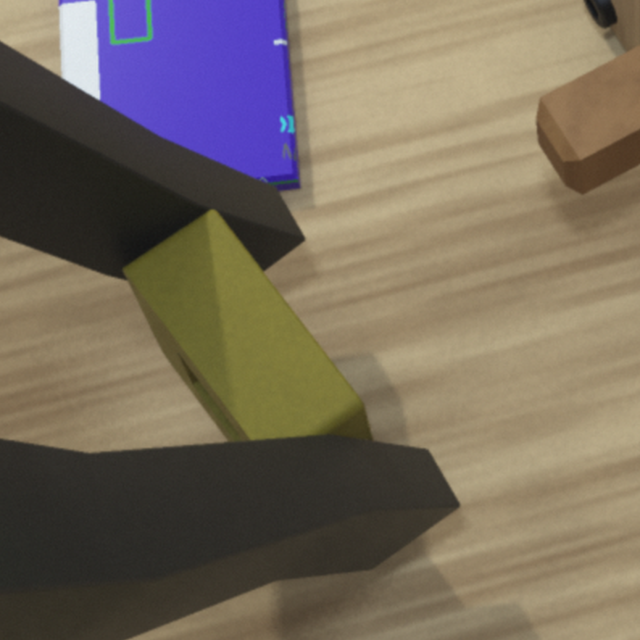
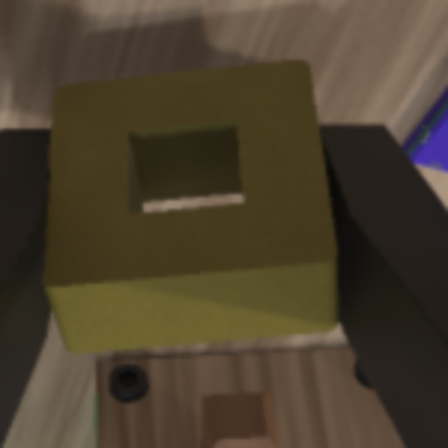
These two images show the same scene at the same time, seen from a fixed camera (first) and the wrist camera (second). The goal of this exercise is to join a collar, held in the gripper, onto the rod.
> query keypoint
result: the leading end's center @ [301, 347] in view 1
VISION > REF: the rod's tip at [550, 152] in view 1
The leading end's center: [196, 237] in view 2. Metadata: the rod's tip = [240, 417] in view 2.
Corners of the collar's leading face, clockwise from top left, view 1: [211, 203], [365, 404], [385, 480], [245, 297]
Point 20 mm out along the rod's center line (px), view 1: [410, 226]
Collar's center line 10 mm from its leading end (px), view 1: [232, 394]
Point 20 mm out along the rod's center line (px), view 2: [247, 335]
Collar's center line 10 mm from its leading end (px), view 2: [186, 181]
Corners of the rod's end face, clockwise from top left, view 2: [214, 398], [261, 395], [267, 437], [218, 440]
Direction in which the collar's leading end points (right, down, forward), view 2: [0.14, 0.66, 0.74]
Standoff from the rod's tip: 38.8 mm
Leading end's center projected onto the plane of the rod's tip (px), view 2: [192, 412]
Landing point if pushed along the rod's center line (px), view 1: [578, 199]
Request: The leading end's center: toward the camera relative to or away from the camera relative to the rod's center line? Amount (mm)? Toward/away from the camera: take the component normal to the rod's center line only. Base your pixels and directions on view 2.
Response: 0.4 mm away
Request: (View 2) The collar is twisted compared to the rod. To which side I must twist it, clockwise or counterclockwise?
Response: Counterclockwise
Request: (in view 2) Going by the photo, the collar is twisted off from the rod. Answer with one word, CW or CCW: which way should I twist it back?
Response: CCW
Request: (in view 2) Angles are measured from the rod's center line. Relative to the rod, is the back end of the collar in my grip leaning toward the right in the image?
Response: No
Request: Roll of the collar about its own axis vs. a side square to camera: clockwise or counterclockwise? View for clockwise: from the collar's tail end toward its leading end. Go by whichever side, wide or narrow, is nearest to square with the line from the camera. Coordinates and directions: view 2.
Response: Clockwise
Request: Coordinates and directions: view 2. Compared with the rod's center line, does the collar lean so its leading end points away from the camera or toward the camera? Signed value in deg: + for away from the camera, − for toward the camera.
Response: 1
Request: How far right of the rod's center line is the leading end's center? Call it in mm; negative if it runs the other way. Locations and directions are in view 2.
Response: -7.0
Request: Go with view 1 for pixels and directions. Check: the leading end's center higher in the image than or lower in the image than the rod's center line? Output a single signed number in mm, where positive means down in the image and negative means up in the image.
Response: 6.8
